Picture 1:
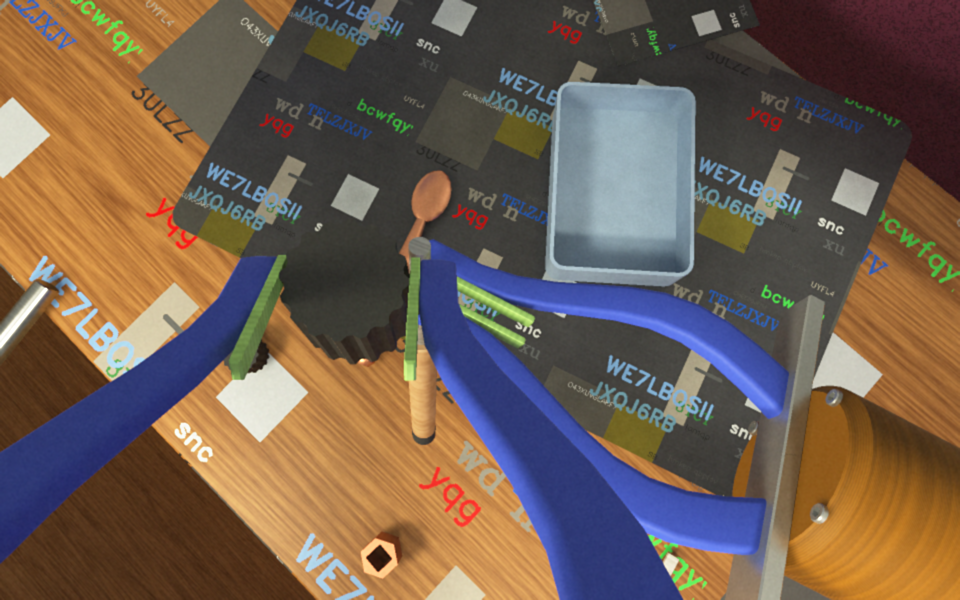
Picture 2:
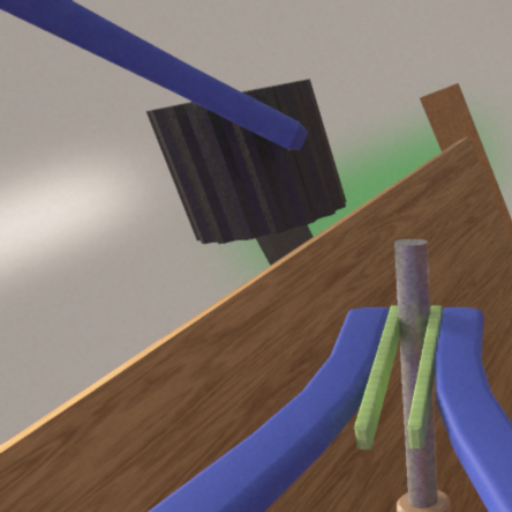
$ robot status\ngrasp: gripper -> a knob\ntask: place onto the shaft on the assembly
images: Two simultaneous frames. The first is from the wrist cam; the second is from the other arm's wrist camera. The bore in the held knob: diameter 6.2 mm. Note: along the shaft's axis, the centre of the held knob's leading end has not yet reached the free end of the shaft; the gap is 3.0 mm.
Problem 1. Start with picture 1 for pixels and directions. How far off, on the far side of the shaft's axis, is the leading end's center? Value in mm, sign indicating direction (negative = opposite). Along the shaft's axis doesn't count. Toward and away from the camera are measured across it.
-19.1

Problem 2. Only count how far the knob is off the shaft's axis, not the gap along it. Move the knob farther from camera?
Yes

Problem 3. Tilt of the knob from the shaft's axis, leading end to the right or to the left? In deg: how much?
2.7° right

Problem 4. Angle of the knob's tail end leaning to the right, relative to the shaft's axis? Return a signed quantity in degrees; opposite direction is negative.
-2.7

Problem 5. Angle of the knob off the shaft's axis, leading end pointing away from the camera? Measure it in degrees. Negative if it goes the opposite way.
11.9

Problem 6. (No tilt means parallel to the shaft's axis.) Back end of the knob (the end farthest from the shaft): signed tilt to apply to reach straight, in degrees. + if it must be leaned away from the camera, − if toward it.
11.9°
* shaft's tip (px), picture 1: x=419, y=245
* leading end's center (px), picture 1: x=358, y=309
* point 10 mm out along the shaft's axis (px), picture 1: x=419, y=222
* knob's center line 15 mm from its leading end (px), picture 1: x=349, y=289
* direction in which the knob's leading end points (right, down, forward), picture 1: [-0.06, 0.31, 0.95]
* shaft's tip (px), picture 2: x=411, y=242
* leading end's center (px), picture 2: x=274, y=220
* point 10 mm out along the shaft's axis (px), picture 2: x=408, y=185
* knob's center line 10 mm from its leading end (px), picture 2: x=255, y=165
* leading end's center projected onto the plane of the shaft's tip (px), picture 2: x=275, y=236
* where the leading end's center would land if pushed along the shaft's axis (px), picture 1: x=359, y=315
